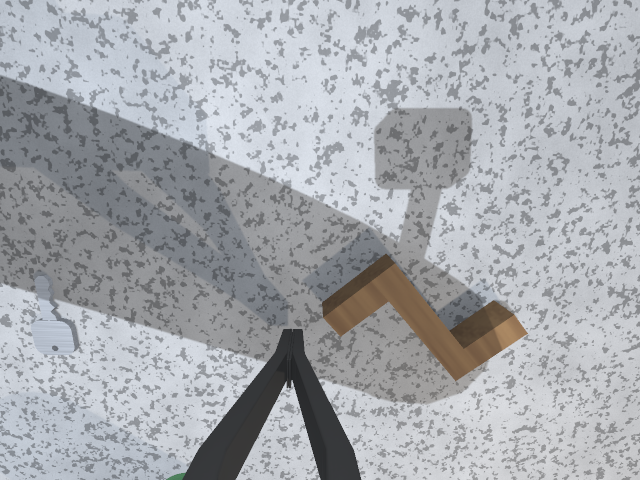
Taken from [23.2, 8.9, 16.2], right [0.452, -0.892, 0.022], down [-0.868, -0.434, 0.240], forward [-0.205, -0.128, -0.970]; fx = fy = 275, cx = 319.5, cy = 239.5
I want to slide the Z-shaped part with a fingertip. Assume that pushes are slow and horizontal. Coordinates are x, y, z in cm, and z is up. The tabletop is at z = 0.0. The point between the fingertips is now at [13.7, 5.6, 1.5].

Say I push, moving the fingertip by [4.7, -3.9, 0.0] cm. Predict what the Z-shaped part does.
It slides, and turns clockwise by about 20° (seen from above).

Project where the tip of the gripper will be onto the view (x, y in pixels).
[386, 304]

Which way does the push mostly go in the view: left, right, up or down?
right

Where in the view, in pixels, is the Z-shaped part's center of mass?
[421, 317]

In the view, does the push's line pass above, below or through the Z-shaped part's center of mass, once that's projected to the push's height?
Above it

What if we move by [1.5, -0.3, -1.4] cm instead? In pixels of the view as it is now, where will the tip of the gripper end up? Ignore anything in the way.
[308, 312]

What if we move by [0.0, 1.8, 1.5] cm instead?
[261, 345]

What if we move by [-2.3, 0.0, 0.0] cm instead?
[277, 370]
